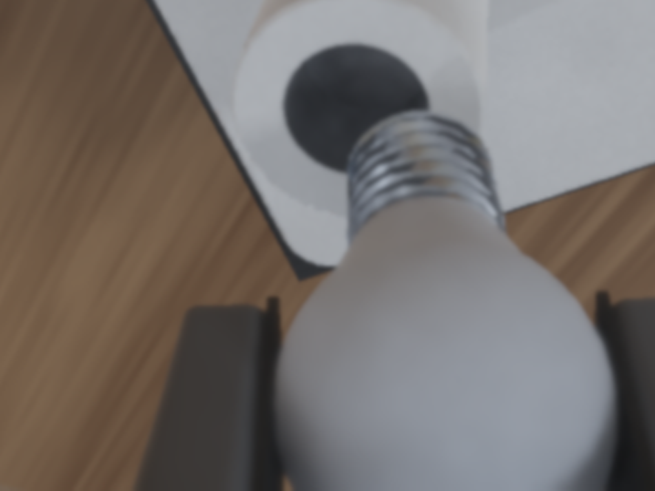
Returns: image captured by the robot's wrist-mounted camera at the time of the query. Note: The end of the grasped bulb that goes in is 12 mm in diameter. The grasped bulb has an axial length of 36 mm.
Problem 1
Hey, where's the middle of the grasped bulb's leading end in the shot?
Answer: [419, 169]
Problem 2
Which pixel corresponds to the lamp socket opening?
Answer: [356, 110]
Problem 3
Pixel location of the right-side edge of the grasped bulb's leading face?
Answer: [490, 176]
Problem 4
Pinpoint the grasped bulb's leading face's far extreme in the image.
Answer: [409, 227]
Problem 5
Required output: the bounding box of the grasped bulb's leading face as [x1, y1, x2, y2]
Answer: [348, 109, 490, 227]
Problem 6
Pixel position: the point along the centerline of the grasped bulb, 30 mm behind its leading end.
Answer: [448, 463]
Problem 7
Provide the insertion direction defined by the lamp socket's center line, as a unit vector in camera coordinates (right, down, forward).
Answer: [0.13, -0.36, 0.92]
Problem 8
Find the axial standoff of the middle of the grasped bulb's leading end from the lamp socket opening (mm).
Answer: 4.2 mm
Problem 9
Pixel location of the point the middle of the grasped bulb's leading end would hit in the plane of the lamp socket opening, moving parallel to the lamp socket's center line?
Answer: [422, 144]
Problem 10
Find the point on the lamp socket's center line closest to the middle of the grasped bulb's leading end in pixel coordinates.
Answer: [350, 135]
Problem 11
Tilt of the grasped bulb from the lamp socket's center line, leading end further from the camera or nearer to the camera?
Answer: nearer
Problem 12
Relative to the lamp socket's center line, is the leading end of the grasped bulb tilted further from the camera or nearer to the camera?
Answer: nearer
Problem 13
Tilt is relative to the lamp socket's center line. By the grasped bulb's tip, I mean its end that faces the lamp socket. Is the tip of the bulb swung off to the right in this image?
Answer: No.
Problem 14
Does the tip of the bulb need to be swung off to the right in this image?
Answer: Yes.
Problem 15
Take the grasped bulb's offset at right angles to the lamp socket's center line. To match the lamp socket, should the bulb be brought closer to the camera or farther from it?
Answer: Closer
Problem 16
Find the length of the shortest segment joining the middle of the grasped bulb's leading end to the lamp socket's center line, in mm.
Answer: 6.2 mm
